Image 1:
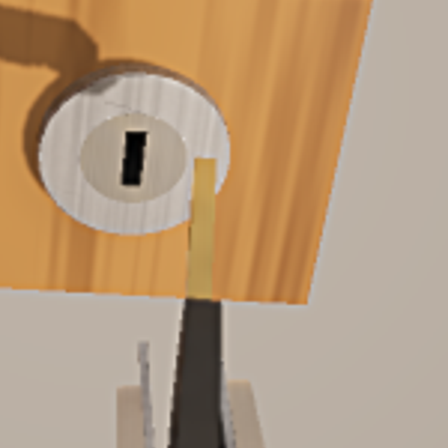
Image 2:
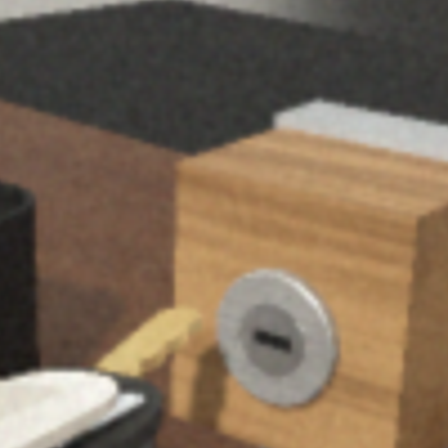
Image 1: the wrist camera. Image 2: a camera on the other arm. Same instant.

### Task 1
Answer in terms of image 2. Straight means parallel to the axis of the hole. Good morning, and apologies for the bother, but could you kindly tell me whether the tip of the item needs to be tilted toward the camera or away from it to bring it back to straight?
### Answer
Toward
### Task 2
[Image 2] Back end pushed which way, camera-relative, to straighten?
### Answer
Away from the camera.
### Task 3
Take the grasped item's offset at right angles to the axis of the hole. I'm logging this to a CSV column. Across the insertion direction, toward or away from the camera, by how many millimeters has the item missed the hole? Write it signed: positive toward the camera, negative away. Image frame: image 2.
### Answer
-3.0
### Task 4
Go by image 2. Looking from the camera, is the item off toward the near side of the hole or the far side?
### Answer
Far side
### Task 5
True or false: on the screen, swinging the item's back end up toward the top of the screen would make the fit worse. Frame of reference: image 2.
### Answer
False
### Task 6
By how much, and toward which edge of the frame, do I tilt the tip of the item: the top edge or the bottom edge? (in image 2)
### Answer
10° toward the bottom edge
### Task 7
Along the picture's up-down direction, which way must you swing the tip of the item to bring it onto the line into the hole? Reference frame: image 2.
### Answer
Downward
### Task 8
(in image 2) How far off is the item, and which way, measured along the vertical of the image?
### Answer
11.1 mm toward the top
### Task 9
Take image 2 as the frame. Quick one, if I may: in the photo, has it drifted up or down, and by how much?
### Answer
Up, 11.1 mm
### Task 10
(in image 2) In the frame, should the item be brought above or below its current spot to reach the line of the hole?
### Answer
Below
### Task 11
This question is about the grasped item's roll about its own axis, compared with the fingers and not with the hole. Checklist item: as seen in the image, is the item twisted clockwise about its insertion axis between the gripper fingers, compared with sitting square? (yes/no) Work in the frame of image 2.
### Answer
Yes
